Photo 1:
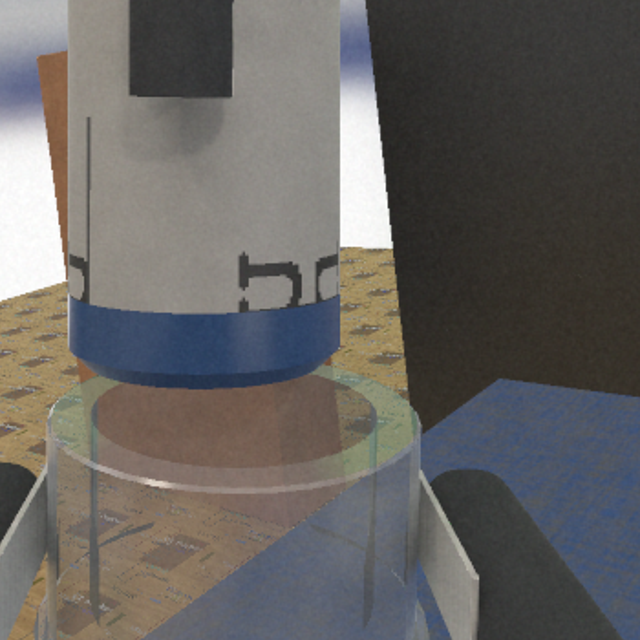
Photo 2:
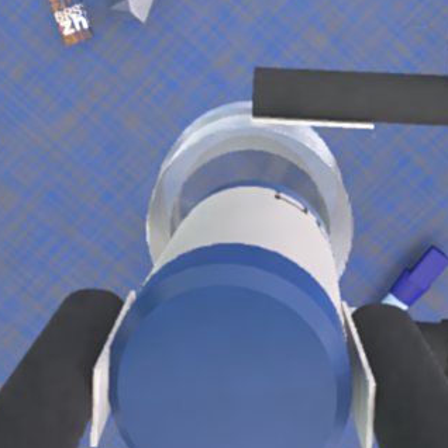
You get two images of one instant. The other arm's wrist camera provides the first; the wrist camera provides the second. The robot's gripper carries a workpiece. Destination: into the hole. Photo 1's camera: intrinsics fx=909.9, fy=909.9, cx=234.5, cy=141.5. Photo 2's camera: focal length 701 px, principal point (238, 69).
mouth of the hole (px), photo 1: (234, 408)
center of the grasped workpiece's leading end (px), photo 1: (204, 358)
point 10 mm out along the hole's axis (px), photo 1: (235, 325)
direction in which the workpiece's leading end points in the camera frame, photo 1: [0.00, 1.00, -0.01]
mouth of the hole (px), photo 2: (249, 229)
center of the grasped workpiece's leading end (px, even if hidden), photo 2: (253, 255)
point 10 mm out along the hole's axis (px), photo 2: (249, 242)
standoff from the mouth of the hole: 6.3 mm
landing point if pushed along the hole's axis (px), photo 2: (253, 245)
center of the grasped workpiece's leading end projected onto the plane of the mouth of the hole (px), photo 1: (204, 410)

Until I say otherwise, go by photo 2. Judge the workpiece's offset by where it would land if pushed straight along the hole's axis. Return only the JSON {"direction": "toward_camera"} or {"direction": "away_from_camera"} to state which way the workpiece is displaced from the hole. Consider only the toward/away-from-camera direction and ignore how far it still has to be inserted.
{"direction": "away_from_camera"}

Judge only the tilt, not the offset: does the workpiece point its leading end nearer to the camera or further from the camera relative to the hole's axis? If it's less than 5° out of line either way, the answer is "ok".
ok

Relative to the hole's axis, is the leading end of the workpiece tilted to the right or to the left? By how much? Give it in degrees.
right, 4°

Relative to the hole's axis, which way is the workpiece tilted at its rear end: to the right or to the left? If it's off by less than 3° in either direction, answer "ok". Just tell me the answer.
left

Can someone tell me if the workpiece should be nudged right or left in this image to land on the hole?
It should be nudged left.

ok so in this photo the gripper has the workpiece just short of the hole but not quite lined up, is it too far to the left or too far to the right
too far to the right

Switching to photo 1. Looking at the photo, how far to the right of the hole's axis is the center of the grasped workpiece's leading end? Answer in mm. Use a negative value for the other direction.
-3.6

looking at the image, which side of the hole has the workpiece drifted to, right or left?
left
